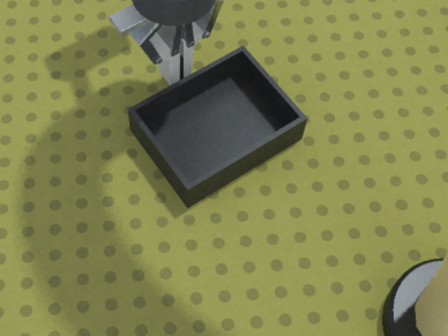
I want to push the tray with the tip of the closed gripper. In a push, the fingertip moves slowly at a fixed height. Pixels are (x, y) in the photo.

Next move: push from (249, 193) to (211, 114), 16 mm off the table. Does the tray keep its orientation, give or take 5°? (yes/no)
yes

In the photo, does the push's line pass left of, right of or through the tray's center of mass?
Through it

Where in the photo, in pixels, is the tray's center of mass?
(216, 127)
